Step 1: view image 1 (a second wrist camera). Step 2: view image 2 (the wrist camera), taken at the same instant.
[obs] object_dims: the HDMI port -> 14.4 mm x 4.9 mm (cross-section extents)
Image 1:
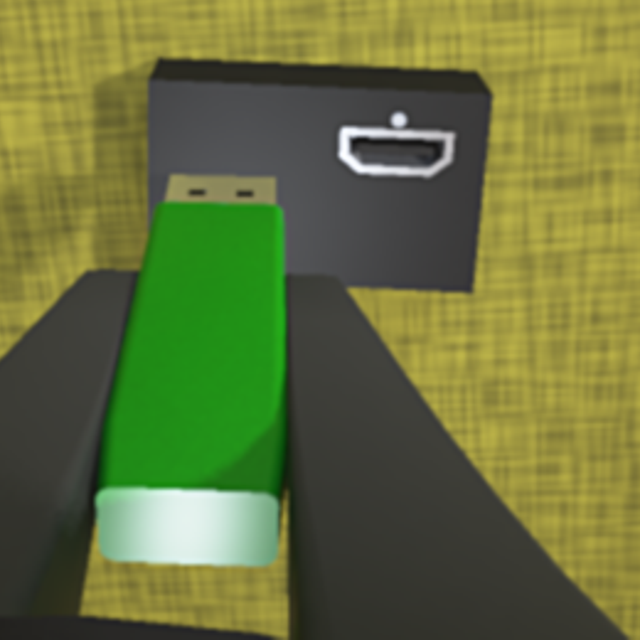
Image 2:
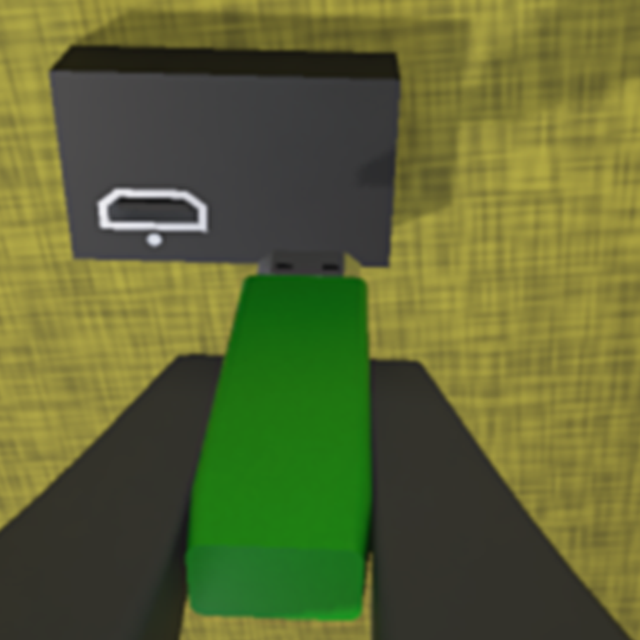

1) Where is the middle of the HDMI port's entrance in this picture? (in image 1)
[396, 152]
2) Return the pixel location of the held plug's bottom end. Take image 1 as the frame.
[223, 189]
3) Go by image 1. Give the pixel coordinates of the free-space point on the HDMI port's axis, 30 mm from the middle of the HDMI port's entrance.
[429, 266]
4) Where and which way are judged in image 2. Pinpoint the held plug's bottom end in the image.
[309, 264]
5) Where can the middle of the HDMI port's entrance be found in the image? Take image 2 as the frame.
[152, 210]
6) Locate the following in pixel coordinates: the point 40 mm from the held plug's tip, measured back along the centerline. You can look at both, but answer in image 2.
[284, 501]
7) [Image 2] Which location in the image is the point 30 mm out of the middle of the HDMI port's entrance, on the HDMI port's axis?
[97, 348]
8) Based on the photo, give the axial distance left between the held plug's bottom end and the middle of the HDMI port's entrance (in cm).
1.32 cm
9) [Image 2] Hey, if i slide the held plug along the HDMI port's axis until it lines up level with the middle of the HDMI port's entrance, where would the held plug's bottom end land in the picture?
[313, 211]
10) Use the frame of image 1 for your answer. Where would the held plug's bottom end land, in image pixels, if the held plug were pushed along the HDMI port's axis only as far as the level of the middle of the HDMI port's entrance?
[229, 147]
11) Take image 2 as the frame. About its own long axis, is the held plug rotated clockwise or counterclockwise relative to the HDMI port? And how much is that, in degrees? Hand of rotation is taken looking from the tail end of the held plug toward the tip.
counterclockwise, 1°
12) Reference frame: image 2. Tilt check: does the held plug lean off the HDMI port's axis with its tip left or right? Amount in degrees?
right, 2°
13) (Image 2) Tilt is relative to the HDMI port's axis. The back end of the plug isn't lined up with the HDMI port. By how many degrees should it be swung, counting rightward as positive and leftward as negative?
+2°
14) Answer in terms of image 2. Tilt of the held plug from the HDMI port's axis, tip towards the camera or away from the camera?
away
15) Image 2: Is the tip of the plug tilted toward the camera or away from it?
away
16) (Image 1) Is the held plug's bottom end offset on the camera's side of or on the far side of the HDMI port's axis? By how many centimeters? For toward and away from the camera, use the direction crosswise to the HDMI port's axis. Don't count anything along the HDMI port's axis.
camera's side, 0.22 cm
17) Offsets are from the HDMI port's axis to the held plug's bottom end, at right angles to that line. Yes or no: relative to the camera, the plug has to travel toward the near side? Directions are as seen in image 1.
No
